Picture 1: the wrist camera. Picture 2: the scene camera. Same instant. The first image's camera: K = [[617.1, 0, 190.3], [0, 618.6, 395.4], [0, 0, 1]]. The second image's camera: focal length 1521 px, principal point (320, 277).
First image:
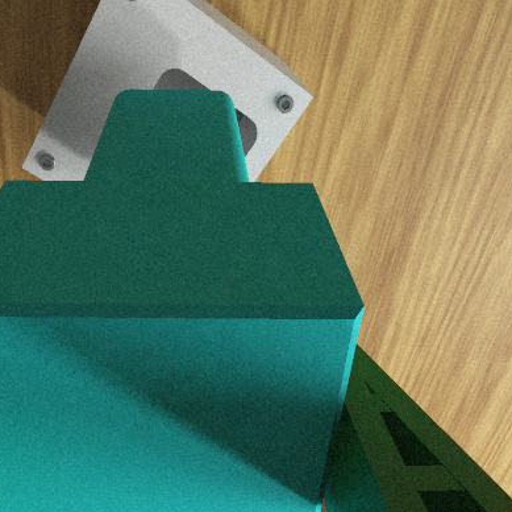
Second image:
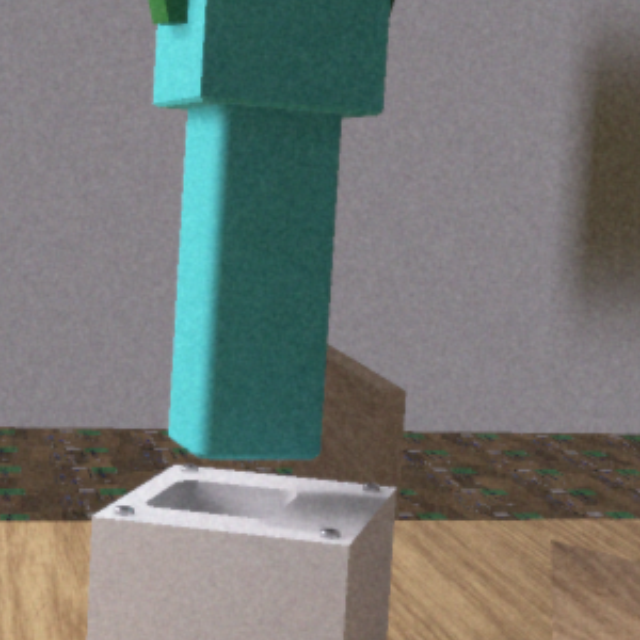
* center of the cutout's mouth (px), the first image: (187, 146)
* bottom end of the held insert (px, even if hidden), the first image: (173, 152)
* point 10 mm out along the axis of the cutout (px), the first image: (187, 157)
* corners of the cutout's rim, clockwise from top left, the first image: (169, 60), (264, 128), (202, 220), (111, 163)
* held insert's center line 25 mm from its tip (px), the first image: (171, 186)
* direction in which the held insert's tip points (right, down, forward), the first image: [0.00, -0.63, 0.78]
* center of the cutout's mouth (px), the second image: (223, 498)
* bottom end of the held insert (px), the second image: (242, 448)
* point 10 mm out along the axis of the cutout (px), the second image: (225, 457)
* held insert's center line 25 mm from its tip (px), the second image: (249, 344)
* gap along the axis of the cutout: 12 mm
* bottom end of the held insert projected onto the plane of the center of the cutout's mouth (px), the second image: (240, 499)
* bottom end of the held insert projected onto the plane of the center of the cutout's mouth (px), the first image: (174, 139)
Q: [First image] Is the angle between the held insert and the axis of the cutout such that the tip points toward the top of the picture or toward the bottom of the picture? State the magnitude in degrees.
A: up, 2°
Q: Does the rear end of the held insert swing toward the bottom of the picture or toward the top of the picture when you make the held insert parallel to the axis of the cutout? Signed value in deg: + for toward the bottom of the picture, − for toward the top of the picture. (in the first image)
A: -2
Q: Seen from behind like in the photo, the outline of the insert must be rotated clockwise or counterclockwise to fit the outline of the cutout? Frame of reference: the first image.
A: clockwise
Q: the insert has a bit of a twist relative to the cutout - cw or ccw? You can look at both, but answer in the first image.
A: ccw
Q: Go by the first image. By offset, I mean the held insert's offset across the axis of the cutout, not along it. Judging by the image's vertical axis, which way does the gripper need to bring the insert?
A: Down
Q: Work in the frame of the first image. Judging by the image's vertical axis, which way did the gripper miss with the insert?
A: Up
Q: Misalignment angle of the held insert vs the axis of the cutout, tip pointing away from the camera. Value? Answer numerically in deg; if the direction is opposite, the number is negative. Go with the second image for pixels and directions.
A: -2
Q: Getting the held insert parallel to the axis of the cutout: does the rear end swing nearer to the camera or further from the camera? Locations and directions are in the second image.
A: nearer
